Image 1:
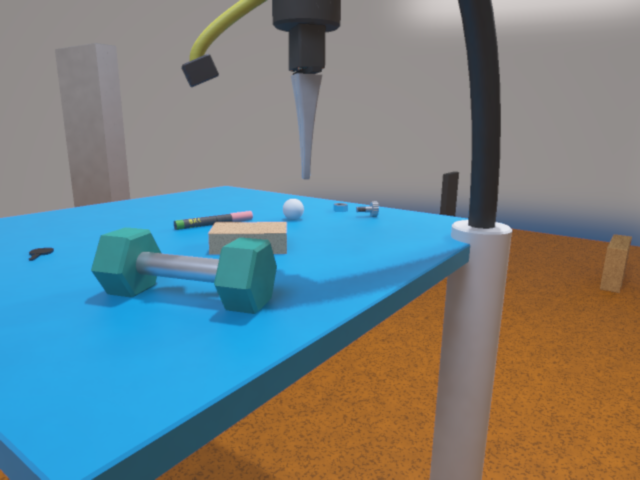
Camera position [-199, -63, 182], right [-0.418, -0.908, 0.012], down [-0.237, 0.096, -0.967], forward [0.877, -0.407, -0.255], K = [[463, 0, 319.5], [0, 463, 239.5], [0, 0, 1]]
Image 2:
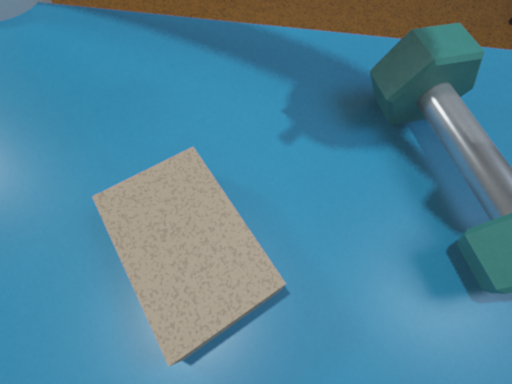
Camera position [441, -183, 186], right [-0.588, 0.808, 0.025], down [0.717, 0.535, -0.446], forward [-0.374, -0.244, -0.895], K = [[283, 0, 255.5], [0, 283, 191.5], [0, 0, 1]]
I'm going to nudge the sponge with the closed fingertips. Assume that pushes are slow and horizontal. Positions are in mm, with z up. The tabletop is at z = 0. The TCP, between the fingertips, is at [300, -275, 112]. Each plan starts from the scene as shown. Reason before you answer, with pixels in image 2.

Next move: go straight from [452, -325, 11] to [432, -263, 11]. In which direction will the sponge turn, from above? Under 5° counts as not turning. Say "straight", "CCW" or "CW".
Center of mass: [187, 244]
Path: [65, 206] to [155, 235]
The line of the push goes through the center of mass.
The fingertip meets that side 51° from head-on, so it slides along it, and the force ends up left of the center of mass.
That turns it clockwise.
Answer: CW

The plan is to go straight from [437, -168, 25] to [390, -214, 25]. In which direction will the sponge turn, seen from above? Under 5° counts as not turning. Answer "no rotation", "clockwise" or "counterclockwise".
Center of mass: [187, 244]
Path: [277, 343] to [257, 221]
Looking along the push, its line passes 44 mm right of the center of mass.
Pushing on the right turns it counterclockwise.
Answer: counterclockwise
